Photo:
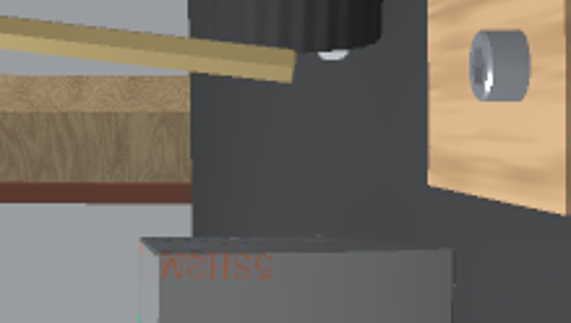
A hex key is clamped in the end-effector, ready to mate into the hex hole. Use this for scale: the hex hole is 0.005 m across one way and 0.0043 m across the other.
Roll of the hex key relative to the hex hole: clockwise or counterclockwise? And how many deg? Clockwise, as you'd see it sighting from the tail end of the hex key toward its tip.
Unclear from this view: somewhere between 13.0° clockwise and 20.0° counterclockwise. I'd look again from closer, or from another side.
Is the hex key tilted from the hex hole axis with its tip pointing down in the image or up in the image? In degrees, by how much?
6.6° down
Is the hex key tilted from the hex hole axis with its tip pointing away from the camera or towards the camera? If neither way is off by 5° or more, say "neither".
neither
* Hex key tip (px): (293, 66)
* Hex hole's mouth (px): (478, 66)
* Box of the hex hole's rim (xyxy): [472, 47, 484, 84]
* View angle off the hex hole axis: 72.6°
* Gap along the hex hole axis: 23 mm
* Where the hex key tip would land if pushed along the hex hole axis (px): (479, 64)
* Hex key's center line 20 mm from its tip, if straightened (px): (121, 66)
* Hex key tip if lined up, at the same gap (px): (292, 67)
